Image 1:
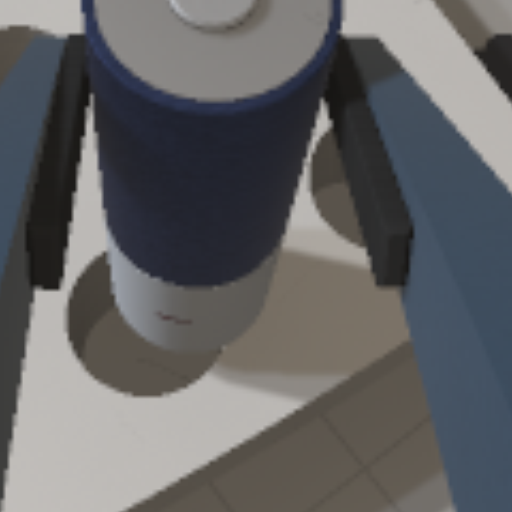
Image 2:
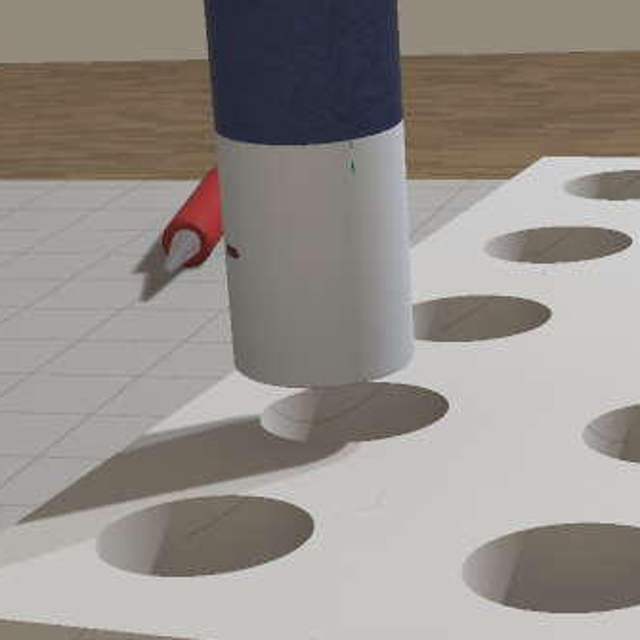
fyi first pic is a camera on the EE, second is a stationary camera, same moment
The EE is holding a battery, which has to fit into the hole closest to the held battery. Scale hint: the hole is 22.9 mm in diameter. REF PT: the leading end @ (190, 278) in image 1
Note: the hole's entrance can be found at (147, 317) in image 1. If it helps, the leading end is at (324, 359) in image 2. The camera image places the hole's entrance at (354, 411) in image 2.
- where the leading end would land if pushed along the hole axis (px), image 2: (330, 429)
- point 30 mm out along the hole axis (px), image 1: (142, 253)
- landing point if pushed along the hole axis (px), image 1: (189, 295)
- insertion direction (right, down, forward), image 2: [0.06, 0.93, 0.36]
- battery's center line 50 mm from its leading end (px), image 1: (204, 109)
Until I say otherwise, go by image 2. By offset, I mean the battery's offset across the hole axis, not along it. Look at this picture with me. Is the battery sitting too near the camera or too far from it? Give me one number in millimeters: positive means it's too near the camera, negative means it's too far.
+6 mm
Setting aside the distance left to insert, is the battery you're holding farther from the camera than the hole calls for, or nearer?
Nearer
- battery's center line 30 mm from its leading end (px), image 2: (307, 103)
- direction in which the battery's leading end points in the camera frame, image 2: [0.05, 0.92, 0.39]
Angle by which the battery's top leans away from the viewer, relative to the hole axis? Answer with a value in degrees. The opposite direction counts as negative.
-2
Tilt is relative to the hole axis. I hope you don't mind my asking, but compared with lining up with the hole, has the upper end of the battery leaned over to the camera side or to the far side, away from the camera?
Camera side
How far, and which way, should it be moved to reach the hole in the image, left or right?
3 mm right
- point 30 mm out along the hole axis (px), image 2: (334, 164)
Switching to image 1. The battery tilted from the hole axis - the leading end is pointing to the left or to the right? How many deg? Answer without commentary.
left, 1 deg
